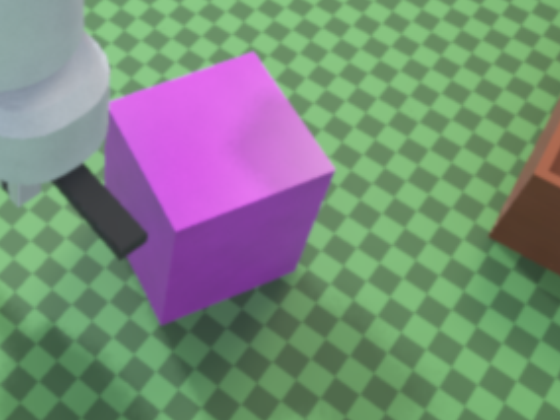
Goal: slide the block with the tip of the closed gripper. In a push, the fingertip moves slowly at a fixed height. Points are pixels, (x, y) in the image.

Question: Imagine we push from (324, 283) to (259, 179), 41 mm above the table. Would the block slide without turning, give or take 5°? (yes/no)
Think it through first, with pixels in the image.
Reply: In the image, it goes mostly up.
The center of mass is at (206, 192).
The push's line passes right of the center of mass.
Pushing up, right of the center of mass, turns it counterclockwise.
Answer: no
